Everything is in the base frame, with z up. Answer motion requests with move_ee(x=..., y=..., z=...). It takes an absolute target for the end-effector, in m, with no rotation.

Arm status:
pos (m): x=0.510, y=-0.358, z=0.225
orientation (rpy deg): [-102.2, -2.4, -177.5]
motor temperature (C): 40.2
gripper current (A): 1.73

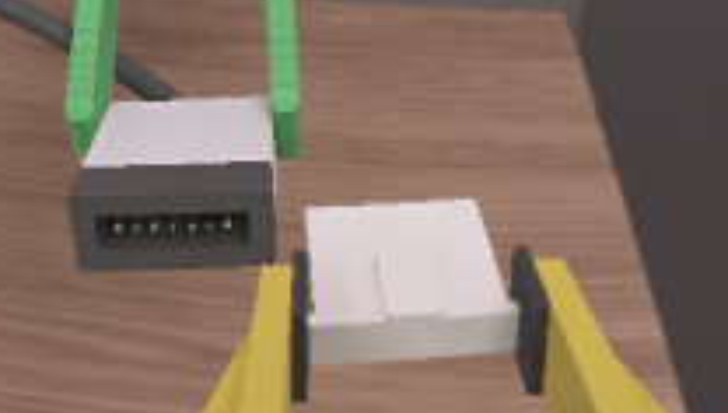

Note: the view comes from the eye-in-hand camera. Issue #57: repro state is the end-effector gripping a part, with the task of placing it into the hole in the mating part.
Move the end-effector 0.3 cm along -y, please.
move_ee(x=0.510, y=-0.361, z=0.225)
